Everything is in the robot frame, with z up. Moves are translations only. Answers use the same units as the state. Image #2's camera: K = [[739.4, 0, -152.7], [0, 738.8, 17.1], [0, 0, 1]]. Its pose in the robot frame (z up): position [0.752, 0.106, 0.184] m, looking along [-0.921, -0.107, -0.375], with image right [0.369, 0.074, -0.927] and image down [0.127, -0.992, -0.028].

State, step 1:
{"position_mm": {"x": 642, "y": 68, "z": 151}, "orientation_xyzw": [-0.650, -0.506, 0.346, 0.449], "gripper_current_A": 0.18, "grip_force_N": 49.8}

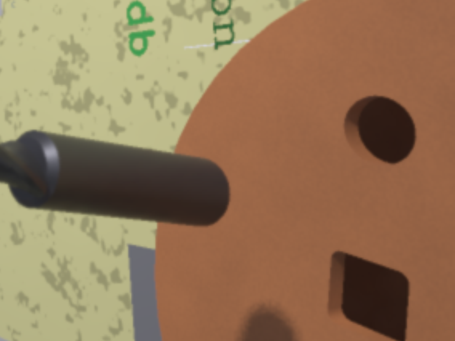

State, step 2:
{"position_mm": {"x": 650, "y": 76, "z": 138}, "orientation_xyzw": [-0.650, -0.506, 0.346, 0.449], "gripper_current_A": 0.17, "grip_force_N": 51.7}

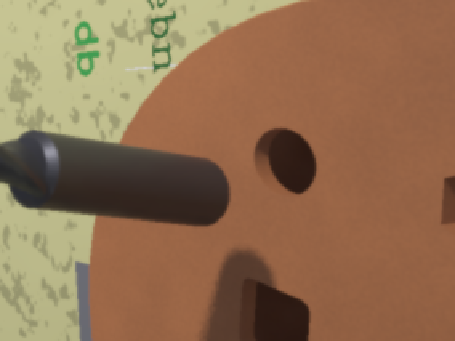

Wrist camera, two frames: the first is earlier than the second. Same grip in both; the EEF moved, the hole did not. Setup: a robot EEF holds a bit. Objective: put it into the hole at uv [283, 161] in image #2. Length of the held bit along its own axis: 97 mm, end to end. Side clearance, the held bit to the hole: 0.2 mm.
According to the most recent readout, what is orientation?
[-0.650, -0.506, 0.346, 0.449]

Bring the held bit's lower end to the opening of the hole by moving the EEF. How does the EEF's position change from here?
{"x": 1, "y": 5, "z": -19}
